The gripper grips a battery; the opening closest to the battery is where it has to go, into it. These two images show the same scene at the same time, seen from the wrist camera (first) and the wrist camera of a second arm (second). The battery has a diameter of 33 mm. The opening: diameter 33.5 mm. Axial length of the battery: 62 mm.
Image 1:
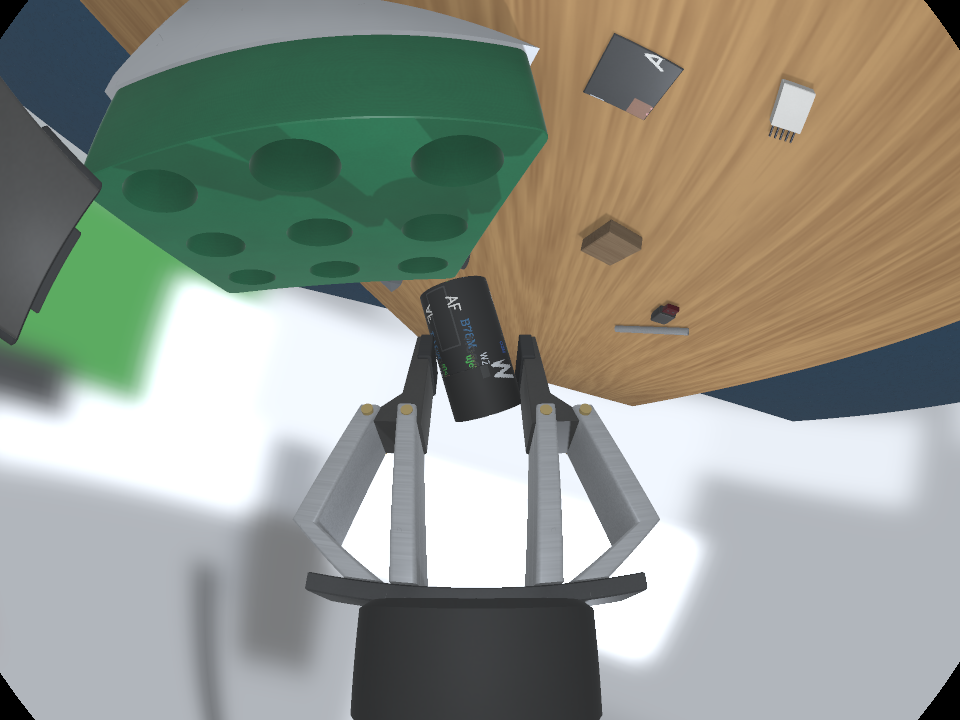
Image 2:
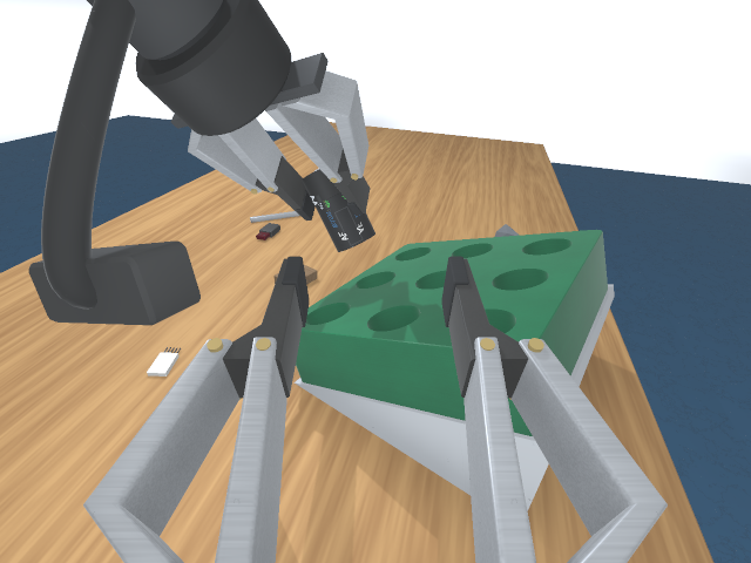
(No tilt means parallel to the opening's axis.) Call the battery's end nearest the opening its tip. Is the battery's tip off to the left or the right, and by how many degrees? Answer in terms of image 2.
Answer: The right, 10°
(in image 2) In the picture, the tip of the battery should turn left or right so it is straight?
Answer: left
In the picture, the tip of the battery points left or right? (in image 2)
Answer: right
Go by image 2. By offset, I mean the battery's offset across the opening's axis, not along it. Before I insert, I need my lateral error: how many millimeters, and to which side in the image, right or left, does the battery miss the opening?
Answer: 6 mm, left
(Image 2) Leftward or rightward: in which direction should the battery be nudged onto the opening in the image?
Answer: Rightward
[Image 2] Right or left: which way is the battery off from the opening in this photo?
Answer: It's off to the left.
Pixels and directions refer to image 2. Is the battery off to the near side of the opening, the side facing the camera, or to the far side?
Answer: far
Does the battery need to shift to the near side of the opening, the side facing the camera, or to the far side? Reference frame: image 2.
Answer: near
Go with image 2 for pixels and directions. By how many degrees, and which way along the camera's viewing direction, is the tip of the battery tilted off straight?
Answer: 6° toward the camera
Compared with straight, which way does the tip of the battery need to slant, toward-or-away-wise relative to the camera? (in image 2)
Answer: Away from the camera
